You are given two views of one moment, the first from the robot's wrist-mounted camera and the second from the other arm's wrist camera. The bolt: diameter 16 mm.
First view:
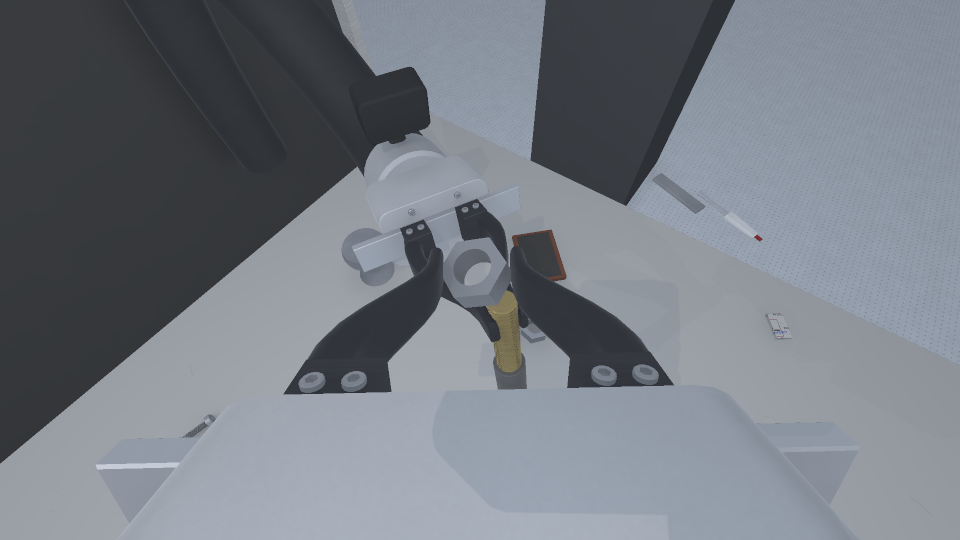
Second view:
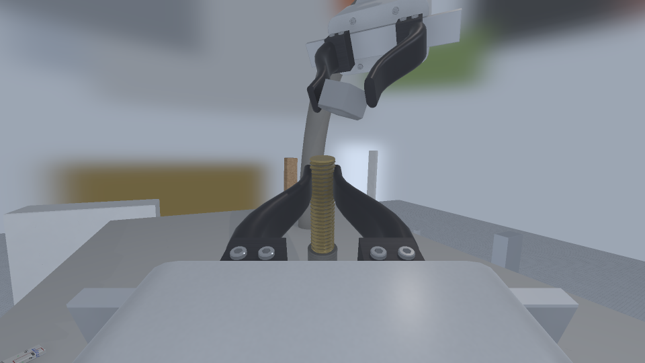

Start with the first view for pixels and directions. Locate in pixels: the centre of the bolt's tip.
(502, 301)
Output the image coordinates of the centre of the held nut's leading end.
(481, 279)
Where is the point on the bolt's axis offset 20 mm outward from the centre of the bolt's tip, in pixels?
(498, 275)
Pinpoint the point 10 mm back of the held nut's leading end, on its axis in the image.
(474, 270)
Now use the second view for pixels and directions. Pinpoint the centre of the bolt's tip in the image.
(322, 157)
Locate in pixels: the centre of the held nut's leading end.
(339, 112)
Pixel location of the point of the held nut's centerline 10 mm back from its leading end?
(344, 95)
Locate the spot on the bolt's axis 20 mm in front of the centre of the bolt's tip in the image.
(322, 123)
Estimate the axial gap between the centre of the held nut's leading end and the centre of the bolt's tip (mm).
25.9
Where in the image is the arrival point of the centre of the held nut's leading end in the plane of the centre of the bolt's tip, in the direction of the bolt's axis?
(338, 156)
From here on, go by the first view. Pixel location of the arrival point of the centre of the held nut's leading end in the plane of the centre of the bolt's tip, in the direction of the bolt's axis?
(487, 313)
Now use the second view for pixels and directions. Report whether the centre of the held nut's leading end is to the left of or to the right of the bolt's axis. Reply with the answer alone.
right
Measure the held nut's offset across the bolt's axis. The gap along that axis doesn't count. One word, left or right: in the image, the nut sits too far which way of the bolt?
right
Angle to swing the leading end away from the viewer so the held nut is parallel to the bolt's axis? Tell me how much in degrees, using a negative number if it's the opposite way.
+11
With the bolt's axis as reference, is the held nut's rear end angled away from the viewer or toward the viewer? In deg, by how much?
11° away
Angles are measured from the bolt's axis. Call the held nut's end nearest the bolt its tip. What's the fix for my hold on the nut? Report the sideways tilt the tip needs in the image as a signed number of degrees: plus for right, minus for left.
17°
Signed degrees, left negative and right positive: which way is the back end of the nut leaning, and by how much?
+17°
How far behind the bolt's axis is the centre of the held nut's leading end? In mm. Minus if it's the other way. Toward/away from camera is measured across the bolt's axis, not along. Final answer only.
+3.3
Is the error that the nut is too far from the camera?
Yes
